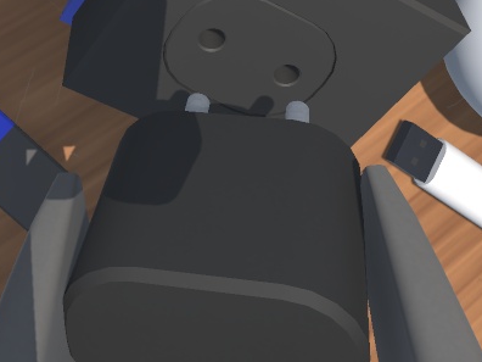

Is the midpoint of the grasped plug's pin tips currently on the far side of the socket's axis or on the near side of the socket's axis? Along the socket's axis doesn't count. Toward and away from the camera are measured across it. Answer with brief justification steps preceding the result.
Leading end at [247, 104], socket at [250, 58]
Gap along the axis ≈ 14.1 mm
Pushed straight in, it lands at [241, 54]
Its miss has a component of 4.8 px to the near side
Scale that way ≈ 3.63 px/mm
Offset = 4.8 / 3.63 = 1.3 mm
Answer: Near side

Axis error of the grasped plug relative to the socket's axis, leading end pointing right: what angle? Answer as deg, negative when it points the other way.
10

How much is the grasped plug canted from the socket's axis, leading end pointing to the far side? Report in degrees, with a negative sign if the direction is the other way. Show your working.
If it were straight, the grasped plug would be seen about 46° from end-on
It's seen about 38° from end-on
Its tail end leans 46 - 38 = 8° to the near side, so its leading end points to the far side
Answer: 8

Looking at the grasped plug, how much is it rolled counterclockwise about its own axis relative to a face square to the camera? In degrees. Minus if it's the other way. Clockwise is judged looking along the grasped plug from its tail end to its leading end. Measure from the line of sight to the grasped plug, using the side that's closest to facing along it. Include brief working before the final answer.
Across its leading end, its midline runs from [188, 100] to [308, 109]
Square to the camera, that would run from [188, 93] to [308, 116]
So it's rolled about 8° counterclockwise
Answer: 8

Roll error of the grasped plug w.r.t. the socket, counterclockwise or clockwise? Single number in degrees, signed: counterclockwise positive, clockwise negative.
35

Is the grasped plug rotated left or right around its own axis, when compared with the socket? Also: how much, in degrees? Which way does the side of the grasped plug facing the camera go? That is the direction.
35 deg left

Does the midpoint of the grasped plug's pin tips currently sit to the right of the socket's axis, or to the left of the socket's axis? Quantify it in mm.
1.7 mm left

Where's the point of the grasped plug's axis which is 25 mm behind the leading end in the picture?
[232, 202]
